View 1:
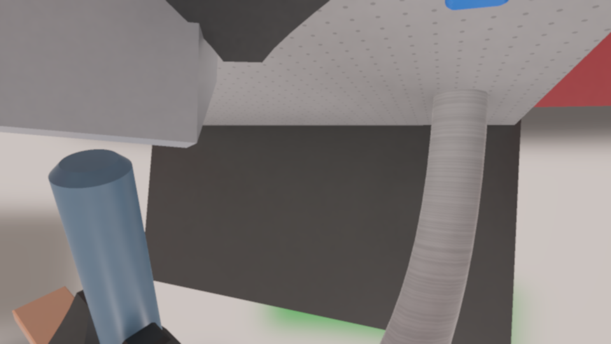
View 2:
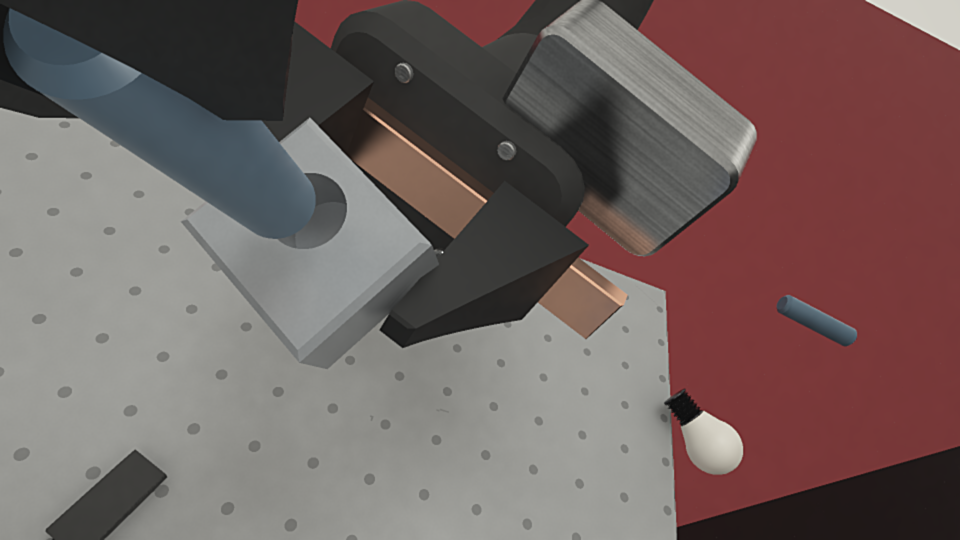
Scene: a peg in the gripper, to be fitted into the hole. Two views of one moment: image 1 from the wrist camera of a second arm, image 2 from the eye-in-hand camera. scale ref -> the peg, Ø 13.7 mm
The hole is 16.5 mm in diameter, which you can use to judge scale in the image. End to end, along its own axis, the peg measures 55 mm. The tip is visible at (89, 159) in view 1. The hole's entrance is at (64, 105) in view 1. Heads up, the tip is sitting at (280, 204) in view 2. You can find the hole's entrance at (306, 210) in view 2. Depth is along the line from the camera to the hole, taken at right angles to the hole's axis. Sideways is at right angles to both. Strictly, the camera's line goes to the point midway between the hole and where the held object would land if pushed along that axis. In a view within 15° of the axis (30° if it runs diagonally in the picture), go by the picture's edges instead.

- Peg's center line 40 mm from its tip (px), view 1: (126, 309)
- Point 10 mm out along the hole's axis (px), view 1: (72, 160)
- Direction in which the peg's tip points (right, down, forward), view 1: [0.07, -0.88, -0.47]
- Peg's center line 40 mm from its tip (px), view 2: (163, 98)
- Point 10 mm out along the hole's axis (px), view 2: (289, 191)
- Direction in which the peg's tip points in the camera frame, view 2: [-0.03, 0.18, 0.98]
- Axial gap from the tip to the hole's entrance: 11.1 mm
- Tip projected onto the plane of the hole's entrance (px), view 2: (301, 224)
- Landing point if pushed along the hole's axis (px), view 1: (81, 101)
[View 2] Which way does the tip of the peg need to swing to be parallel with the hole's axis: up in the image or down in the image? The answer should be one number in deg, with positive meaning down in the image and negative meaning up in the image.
+4
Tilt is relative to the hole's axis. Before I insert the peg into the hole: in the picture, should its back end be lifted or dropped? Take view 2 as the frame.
Lifted
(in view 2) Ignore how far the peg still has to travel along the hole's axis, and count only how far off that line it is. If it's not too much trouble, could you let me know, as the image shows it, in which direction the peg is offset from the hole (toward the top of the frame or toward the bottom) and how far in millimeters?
Toward the bottom of the frame, 3.0 mm
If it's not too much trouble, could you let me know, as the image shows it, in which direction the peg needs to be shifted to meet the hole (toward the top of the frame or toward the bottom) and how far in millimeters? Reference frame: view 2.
Toward the top of the frame, 3.0 mm
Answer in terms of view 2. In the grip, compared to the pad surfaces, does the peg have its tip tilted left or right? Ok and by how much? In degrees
Left, 3°
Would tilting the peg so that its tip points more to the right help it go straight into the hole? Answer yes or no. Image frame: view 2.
yes
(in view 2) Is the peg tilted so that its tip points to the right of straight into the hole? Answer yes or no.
no
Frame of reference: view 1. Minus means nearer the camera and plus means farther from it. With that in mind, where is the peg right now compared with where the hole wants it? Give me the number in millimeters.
+1.9 mm
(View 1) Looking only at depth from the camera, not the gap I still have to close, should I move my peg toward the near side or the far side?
Toward the near side.
